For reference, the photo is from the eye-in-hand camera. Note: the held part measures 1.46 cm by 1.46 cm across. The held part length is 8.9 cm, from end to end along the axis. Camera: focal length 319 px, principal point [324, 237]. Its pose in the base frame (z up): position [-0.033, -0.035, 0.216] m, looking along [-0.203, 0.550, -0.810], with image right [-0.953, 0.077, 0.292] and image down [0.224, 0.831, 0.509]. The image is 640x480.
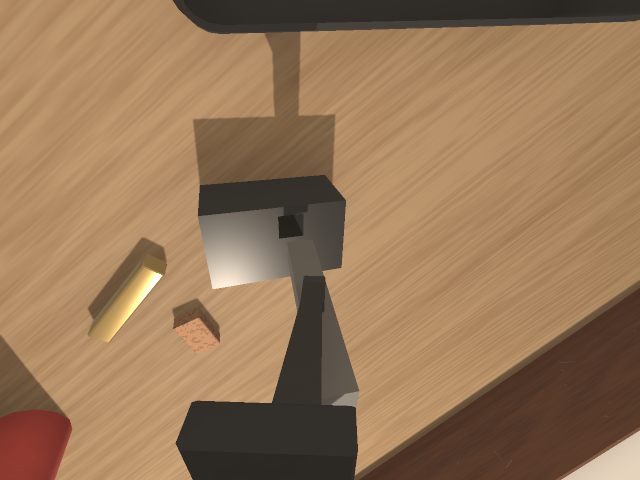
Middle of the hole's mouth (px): [291, 226]
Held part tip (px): [300, 251]
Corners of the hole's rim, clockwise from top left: [278, 216], [303, 213], [303, 235], [279, 238]
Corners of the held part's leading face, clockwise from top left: [286, 242], [312, 239], [312, 259], [288, 262]
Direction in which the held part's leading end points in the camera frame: [-0.21, -0.58, 0.78]
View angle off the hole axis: 31.4°
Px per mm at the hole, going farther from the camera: 1.4
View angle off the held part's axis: 39.3°
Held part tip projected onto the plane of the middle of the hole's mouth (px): [292, 232]
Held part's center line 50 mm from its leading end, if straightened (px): [326, 312]
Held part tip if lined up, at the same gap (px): [299, 244]
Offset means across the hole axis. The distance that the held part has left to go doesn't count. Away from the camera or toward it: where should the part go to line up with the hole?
Toward it
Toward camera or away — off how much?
4 mm away from the camera.
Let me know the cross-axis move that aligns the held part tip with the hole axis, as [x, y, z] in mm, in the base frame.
[0.0, -4.3, 0.0]
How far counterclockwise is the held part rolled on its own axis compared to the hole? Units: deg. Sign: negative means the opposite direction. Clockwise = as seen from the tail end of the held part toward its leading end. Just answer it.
1.1
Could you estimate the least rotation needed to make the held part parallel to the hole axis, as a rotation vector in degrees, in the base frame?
[4, -5, 0]
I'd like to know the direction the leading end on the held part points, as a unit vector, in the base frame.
[-0.09, -0.07, -0.99]
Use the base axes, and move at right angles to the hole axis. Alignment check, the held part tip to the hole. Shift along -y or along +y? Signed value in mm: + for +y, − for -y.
-4
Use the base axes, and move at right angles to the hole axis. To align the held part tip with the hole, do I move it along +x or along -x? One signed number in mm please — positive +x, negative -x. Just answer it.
0
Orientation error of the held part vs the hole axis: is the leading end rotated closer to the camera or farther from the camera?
Closer
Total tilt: 6.5°
